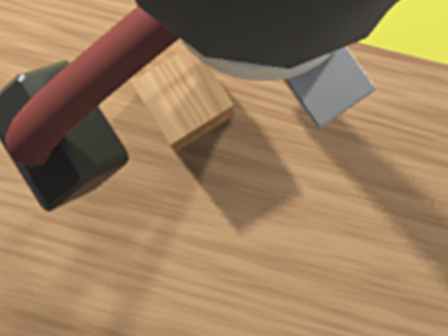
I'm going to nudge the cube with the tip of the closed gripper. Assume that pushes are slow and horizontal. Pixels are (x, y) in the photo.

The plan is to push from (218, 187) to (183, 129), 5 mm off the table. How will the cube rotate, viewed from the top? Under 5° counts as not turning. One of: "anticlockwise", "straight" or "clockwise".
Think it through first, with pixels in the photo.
In the photo, it goes mostly up.
The center of mass is at (184, 99).
The push's line passes left of the center of mass.
Pushing up, left of the center of mass, turns it clockwise.
Answer: clockwise
